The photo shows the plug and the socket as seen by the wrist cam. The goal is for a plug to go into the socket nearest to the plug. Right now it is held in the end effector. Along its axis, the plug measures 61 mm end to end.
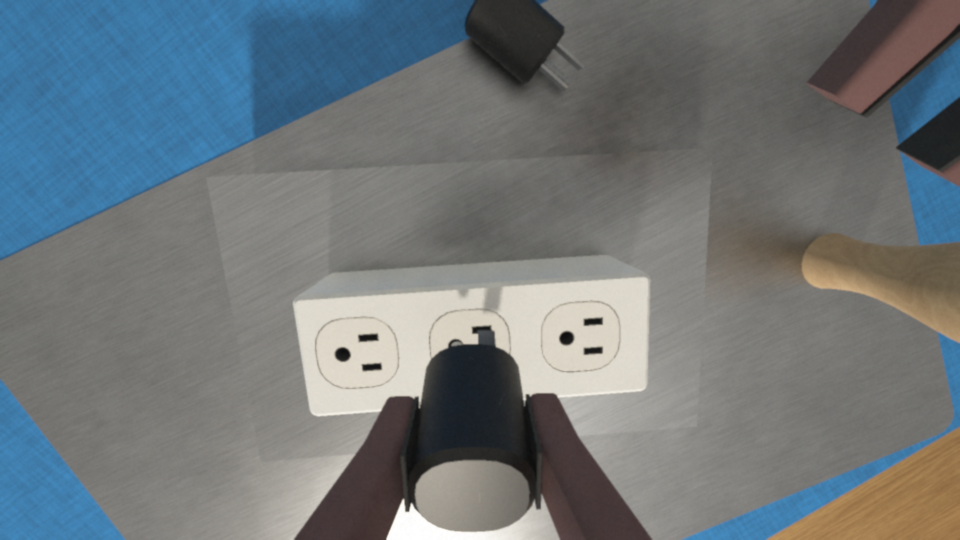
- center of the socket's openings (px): (470, 345)
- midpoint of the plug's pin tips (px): (472, 345)
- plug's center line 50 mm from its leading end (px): (472, 459)
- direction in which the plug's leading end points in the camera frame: [-0.01, -0.45, 0.89]
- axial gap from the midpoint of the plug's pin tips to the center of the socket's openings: 10.1 mm
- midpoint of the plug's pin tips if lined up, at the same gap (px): (470, 355)
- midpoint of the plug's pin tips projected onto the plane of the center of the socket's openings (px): (472, 336)
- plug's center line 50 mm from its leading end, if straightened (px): (478, 419)

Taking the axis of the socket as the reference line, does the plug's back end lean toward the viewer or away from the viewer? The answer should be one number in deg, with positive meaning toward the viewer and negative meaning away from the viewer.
-15

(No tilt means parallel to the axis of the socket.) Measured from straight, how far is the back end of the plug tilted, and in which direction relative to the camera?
15°, away from the camera

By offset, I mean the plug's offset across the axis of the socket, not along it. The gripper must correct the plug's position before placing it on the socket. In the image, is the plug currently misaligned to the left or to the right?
To the right

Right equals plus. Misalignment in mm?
1.0 mm

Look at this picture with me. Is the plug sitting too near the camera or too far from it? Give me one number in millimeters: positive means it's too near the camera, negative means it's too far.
+3.9 mm

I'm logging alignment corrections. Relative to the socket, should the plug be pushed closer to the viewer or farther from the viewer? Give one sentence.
It should be pushed farther from the viewer.

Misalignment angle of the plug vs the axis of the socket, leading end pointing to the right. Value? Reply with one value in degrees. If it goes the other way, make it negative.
3
